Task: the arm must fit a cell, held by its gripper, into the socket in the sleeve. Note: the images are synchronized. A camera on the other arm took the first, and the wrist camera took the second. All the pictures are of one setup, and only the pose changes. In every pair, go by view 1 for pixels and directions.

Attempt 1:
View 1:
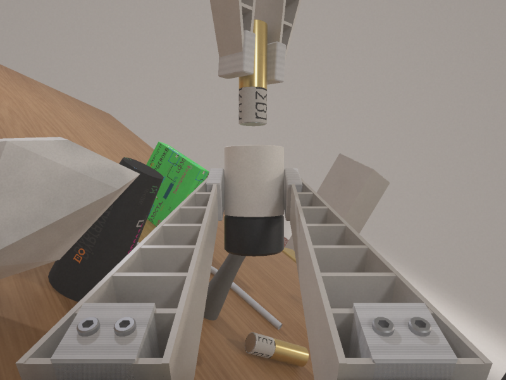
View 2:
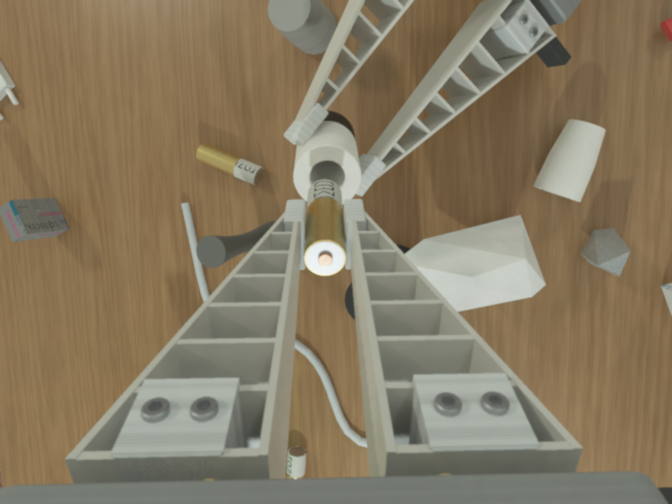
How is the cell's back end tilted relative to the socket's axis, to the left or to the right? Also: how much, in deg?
0°
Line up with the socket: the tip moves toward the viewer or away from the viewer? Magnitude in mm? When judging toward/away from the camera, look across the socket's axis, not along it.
toward, 2.7 mm
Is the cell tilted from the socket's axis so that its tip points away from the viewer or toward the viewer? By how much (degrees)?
0°

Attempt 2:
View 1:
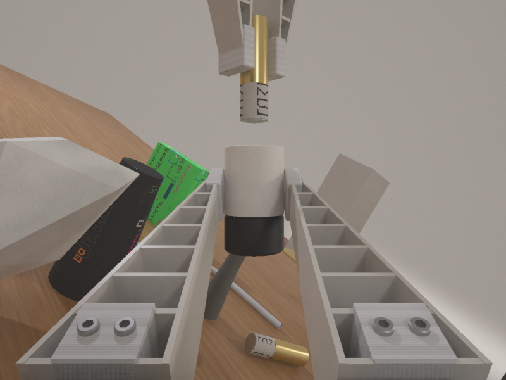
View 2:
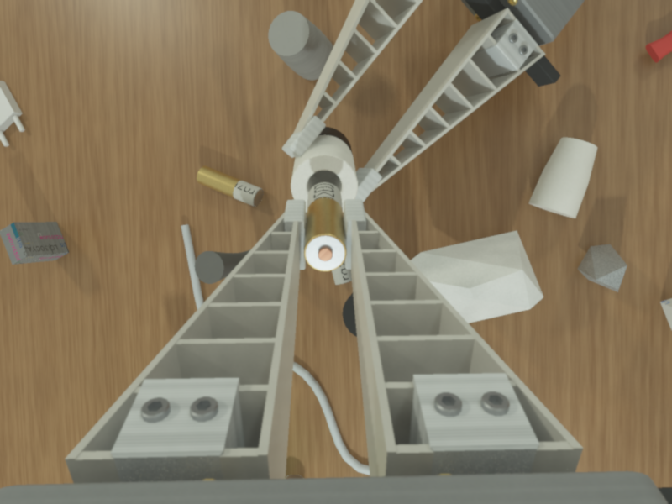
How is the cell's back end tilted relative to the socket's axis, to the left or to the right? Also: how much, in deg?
0°
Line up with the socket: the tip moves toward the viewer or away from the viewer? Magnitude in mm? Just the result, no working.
0.0 mm
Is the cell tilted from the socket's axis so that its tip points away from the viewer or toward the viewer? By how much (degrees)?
0°

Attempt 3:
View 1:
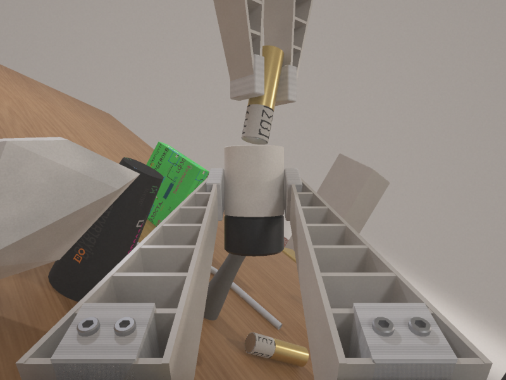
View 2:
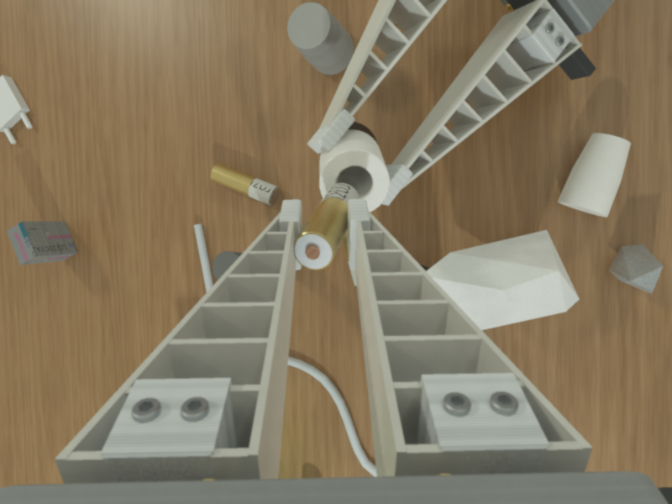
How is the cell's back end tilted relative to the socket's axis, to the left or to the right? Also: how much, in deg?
right, 10°
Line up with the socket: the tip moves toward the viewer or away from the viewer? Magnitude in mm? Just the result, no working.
toward, 7.3 mm
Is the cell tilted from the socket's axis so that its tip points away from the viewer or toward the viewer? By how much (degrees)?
toward, 9°

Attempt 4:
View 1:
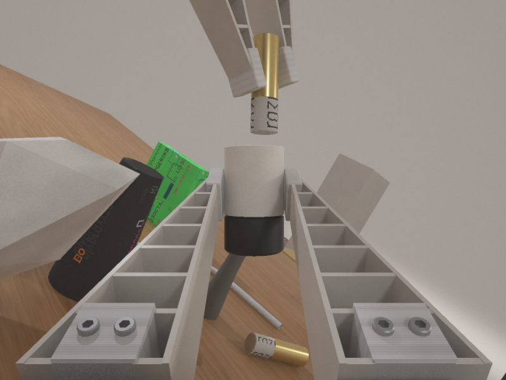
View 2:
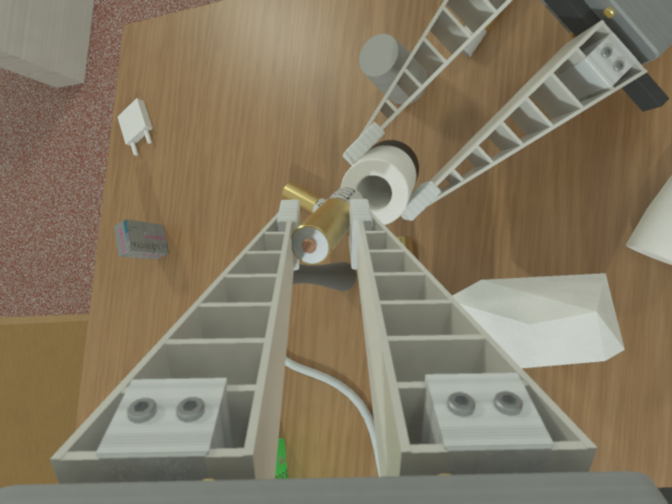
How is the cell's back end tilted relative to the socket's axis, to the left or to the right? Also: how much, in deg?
right, 1°
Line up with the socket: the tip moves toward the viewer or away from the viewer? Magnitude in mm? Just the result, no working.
toward, 8.6 mm
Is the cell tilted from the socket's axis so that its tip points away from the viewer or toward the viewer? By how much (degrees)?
toward, 2°

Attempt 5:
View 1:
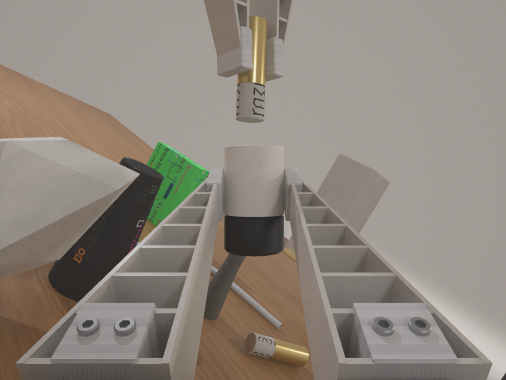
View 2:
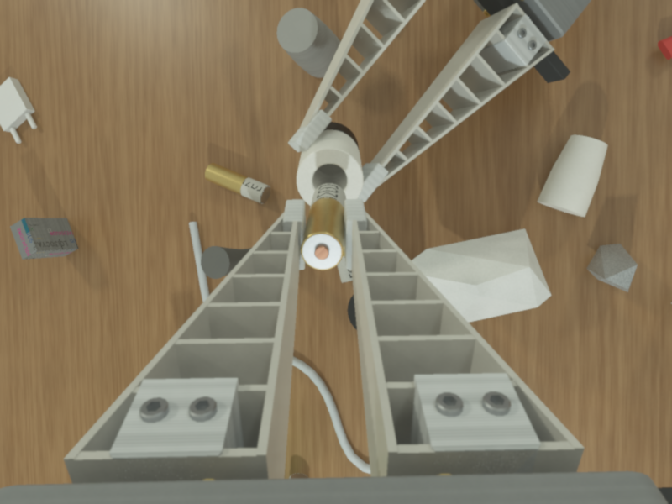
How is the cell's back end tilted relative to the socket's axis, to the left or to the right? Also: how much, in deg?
right, 2°
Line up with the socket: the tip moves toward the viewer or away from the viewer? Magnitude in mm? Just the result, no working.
toward, 2.4 mm
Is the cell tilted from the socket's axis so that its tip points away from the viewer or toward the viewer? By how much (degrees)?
toward, 1°
